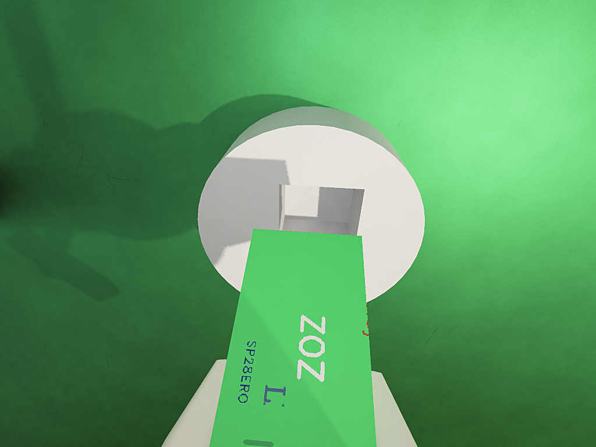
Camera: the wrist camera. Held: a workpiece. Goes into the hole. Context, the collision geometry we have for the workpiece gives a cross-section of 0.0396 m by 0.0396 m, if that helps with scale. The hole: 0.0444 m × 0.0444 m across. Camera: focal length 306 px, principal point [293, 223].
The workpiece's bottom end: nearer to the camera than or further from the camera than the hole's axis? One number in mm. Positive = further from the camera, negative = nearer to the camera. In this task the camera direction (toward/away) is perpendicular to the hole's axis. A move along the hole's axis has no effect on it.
-10.7

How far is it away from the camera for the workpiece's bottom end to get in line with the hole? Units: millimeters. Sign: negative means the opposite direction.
10.7

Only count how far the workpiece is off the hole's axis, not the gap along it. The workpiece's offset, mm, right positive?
-5.8 mm

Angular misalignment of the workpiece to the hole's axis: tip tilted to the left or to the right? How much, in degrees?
1° right

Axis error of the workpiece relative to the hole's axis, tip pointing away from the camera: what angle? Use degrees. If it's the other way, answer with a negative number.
-19

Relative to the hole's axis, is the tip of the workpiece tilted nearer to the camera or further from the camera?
Nearer

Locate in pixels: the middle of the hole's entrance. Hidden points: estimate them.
[318, 222]

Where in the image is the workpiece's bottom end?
[305, 260]

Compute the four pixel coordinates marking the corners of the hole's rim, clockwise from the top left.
[279, 184], [364, 189], [353, 256], [279, 251]

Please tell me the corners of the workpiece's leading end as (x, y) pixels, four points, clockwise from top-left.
[253, 228], [361, 235], [346, 285], [261, 279]

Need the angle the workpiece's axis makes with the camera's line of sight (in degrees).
59

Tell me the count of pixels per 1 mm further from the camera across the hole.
1.5

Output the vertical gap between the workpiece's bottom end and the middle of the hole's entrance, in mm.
45.8

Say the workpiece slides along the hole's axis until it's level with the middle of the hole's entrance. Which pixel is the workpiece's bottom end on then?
[308, 205]

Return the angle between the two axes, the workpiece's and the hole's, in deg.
19
